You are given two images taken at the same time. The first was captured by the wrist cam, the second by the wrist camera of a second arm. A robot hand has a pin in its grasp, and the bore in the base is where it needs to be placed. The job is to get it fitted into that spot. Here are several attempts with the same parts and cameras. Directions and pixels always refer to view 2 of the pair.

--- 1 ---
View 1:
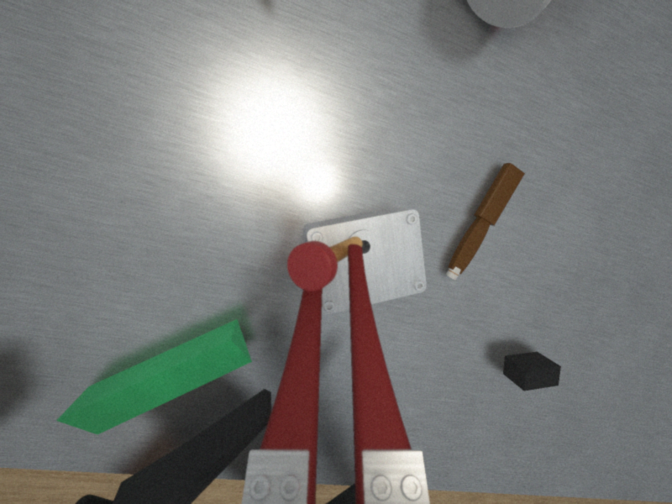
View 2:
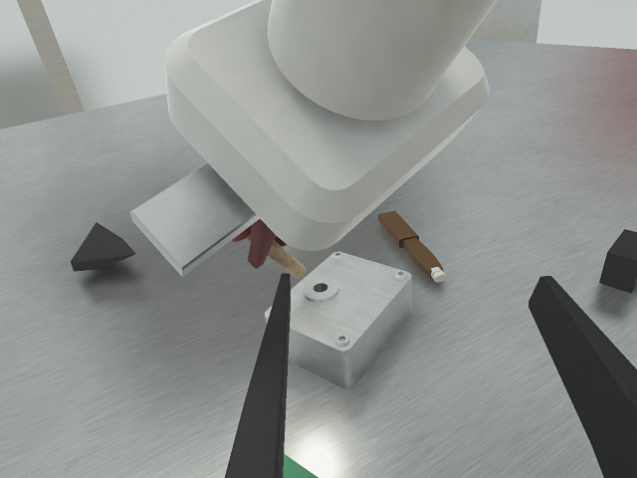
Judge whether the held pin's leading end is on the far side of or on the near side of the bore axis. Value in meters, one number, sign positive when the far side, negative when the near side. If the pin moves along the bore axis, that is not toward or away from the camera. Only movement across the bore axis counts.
-0.0014
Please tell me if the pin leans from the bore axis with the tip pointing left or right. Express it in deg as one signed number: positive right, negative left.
25.4
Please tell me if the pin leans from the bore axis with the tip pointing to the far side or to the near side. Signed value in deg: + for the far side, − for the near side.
21.2
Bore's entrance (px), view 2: [320, 287]
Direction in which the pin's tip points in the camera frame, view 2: [0.49, 0.49, 0.73]

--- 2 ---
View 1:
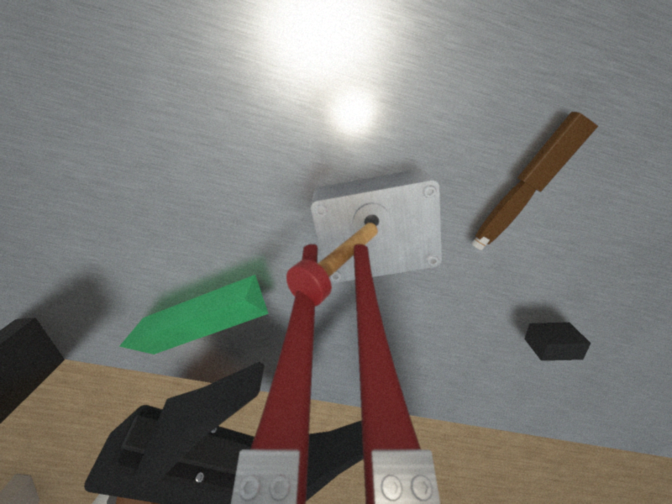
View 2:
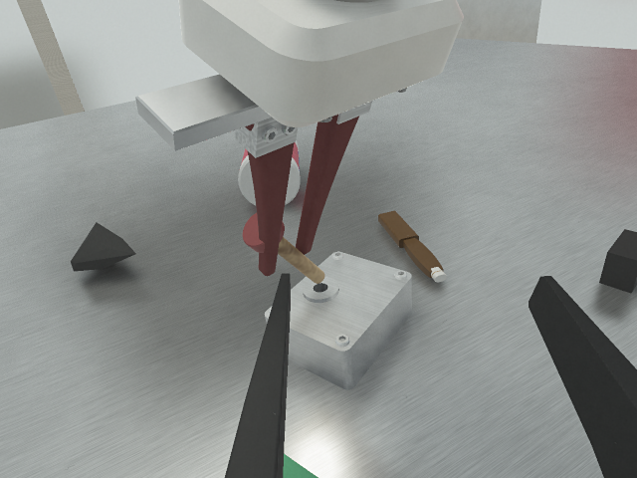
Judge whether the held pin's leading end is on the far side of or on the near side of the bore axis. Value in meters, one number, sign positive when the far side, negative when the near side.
-0.0016
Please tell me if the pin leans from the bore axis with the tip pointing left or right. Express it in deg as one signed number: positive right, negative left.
23.6
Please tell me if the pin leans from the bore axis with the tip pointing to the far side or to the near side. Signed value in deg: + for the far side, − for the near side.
25.6
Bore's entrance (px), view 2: [320, 287]
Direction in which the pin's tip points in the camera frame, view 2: [0.46, 0.45, 0.77]

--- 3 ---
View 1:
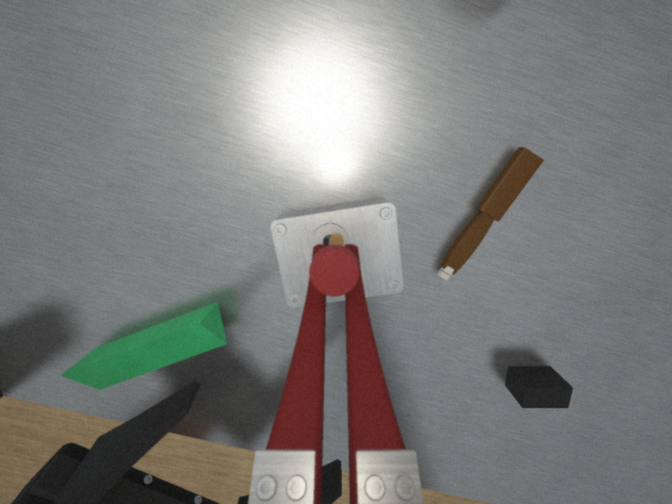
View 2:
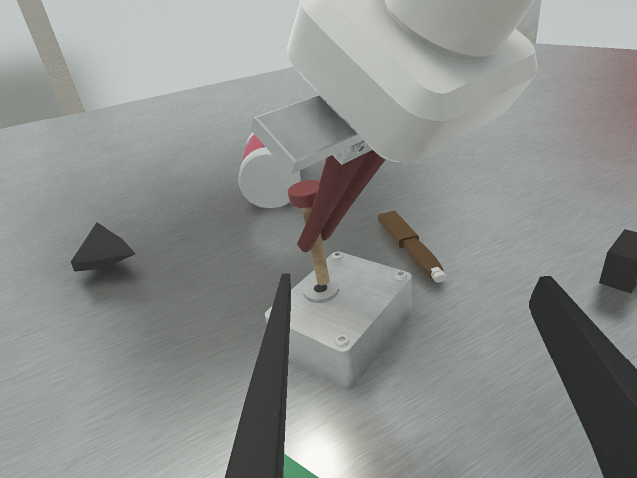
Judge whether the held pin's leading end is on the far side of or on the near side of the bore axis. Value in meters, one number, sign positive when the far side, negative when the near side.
0.0032
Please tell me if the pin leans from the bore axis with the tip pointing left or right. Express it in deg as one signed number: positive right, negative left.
2.5
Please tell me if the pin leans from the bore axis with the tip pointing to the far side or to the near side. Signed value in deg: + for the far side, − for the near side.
-1.3
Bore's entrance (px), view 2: [320, 287]
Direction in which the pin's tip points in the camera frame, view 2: [0.16, 0.86, 0.49]
